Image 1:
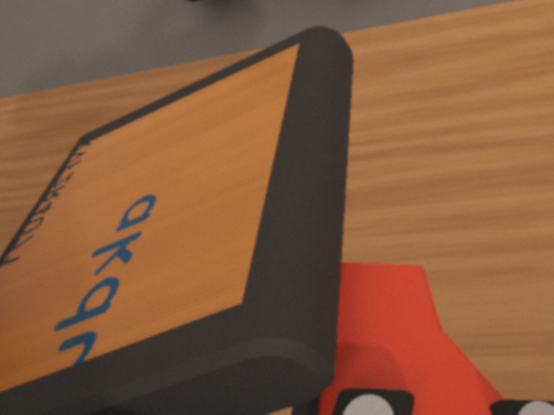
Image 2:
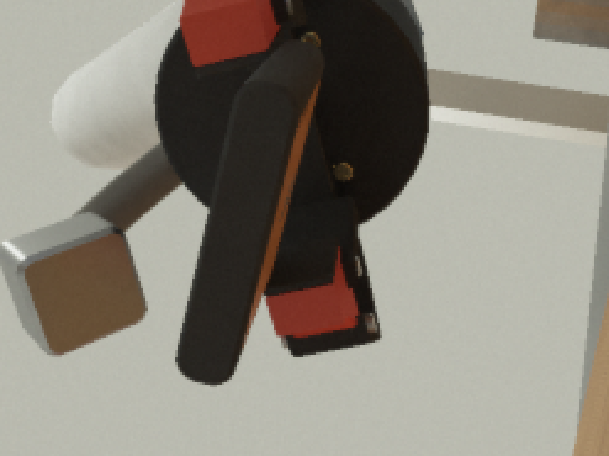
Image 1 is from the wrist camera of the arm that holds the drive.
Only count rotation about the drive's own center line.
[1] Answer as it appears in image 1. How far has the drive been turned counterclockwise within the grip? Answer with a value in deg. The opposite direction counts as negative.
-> 28
